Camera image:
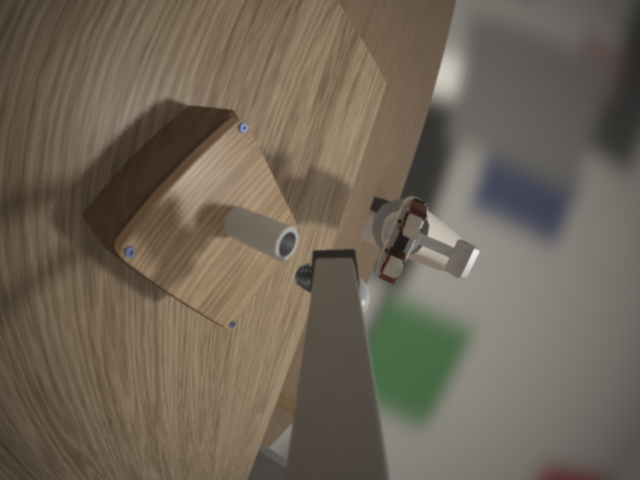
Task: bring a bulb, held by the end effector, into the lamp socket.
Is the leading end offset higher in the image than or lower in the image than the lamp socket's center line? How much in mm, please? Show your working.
Leading end at [303, 274], lamp socket at [287, 244]
Gap along the axis ≈ 12.9 mm
Pushed straight in, it lands at [285, 265]
Its miss has a component of 19.9 px toward the bottom of the picture
Scale that way ≈ 1.78 px/mm
Offset = 19.9 / 1.78 = 11.2 mm
So: lower, 11.2 mm
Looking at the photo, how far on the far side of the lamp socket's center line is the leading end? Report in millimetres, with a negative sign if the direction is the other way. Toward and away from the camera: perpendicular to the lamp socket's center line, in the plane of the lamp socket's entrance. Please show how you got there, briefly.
Leading end at [303, 274], lamp socket at [287, 244]
Gap along the axis ≈ 12.9 mm
Pushed straight in, it lands at [285, 265]
Its miss has a component of 7.1 px to the far side
Scale that way ≈ 0.96 px/mm
Offset = 7.1 / 0.96 = 7.4 mm
So: 7.4
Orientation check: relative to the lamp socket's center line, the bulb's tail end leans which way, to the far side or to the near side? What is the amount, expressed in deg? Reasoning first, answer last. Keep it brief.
Leading end at [303, 274]
30 mm back along its center line: [344, 297]
If it were straight, that would be at [351, 296]
The difference has a component of 3.9 px to the near side
At about 0.6 px/mm, that's 3.9 / 0.6 = 6.5 mm
Its tail end leans asin(6.5 / 30) = 13° that way, so its leading end points to the far side
So: near side, 13°
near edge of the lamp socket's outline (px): [280, 240]
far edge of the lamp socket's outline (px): [293, 247]
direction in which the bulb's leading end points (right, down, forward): [-0.70, -0.31, 0.64]
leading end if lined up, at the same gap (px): [306, 252]
